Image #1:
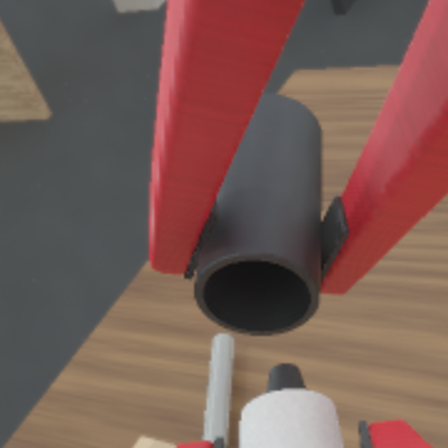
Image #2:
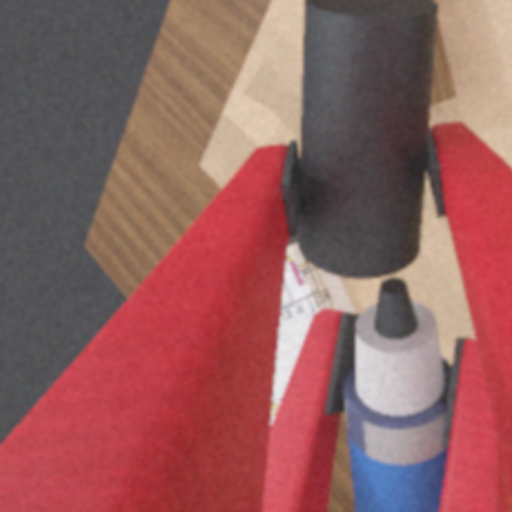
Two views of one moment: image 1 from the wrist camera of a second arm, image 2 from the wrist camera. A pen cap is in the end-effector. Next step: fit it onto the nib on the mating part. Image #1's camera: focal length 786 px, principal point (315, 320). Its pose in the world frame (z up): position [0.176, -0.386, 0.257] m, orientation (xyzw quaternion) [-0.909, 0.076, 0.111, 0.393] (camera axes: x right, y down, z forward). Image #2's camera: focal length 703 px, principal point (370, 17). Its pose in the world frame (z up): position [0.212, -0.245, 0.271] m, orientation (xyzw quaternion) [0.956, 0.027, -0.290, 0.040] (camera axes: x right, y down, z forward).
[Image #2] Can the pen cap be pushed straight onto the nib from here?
Not yet. Swing the pen cap's back end 7° left, pivoting on its leading end. Shift the pen cap 5 mm right and 4 mm to the far side. Then slide it straight on.
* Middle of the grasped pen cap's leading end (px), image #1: (257, 297)
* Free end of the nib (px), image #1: (284, 371)
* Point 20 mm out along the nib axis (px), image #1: (275, 273)
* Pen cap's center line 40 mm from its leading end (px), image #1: (270, 139)
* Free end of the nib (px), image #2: (393, 285)
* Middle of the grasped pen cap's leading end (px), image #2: (359, 243)
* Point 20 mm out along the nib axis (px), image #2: (385, 178)
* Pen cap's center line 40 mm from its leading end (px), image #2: (371, 3)
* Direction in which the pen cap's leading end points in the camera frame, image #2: [-0.05, 0.97, 0.24]
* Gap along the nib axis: 11 mm
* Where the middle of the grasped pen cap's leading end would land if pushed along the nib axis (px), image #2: (364, 301)
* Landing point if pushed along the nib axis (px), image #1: (260, 354)
